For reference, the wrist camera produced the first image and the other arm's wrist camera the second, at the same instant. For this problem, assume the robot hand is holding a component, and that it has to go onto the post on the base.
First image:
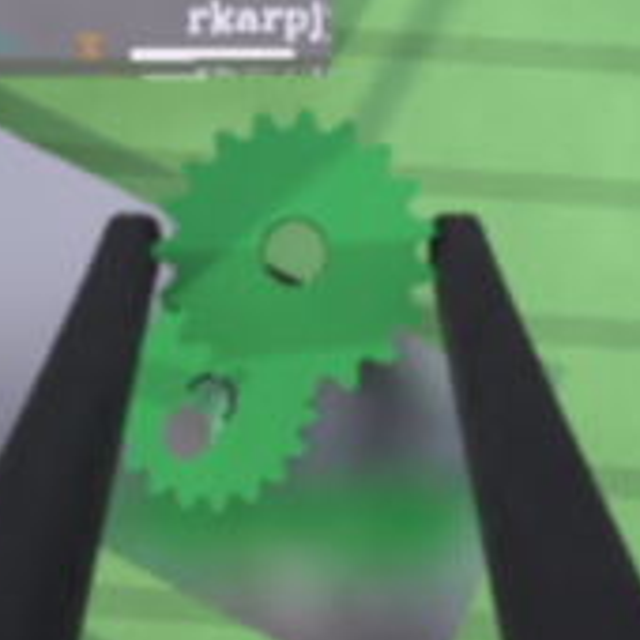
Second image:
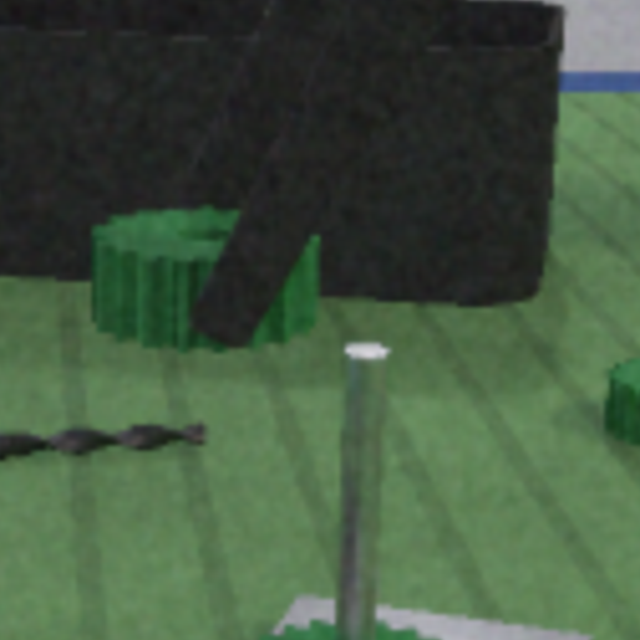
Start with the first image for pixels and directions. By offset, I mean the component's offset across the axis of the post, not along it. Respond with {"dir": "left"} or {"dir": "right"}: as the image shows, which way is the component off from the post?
{"dir": "right"}

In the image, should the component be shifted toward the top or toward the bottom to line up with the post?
Toward the bottom

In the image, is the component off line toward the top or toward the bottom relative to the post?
Toward the top
